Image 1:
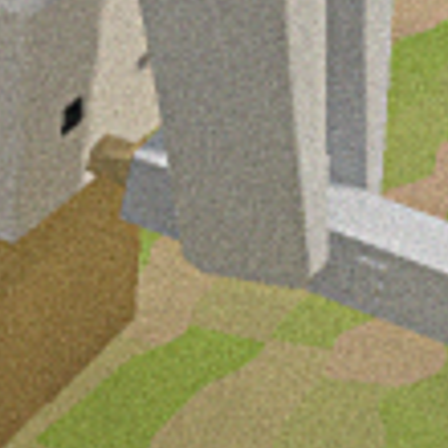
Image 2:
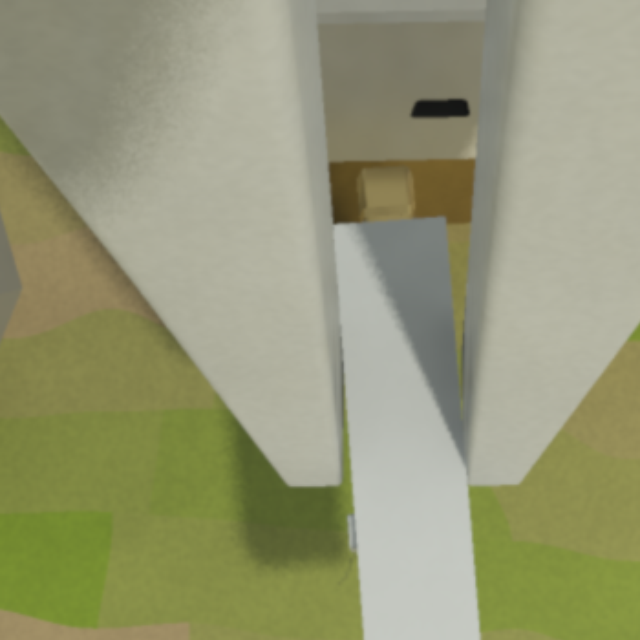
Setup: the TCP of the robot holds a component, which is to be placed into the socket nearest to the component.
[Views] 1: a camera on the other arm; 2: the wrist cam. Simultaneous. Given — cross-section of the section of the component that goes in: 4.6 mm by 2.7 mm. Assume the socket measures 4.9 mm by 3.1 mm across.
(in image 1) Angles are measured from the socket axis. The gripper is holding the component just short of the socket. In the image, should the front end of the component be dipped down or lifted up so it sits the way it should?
down

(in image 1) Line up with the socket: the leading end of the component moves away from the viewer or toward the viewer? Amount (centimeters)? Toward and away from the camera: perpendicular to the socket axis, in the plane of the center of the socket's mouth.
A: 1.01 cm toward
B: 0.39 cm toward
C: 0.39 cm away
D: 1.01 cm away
C

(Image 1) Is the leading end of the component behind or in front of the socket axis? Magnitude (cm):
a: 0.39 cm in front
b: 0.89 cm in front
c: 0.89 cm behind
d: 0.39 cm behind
a

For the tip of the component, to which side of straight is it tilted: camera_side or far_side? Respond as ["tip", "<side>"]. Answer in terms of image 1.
["tip", "camera_side"]

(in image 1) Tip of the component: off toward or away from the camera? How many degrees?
Toward, 6°
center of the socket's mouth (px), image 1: (72, 115)
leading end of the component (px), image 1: (97, 150)
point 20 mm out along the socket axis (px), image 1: (259, 157)
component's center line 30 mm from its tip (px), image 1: (388, 260)
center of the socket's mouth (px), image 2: (440, 108)
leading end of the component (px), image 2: (384, 171)
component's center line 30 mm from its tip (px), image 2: (413, 538)
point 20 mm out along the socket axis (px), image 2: (451, 339)
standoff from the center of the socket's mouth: 0.51 cm
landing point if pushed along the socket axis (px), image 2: (382, 114)
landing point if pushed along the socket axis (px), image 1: (50, 139)
